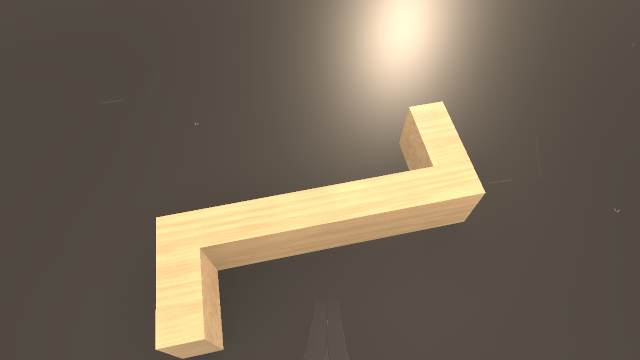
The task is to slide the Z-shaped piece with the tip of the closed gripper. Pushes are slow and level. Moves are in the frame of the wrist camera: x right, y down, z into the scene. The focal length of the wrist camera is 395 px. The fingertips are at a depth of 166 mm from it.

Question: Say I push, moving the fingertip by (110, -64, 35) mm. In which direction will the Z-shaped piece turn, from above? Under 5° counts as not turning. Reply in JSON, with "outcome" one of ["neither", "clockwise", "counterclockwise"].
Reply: {"outcome": "neither"}

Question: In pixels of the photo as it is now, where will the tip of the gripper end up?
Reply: (541, 165)
